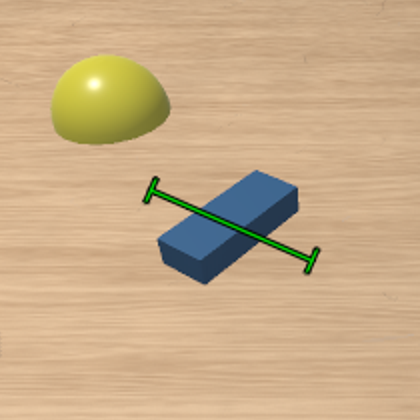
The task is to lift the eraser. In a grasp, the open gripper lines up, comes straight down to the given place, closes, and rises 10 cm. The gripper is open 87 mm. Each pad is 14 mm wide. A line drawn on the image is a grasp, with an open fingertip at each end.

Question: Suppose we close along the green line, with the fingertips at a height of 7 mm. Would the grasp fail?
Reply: No
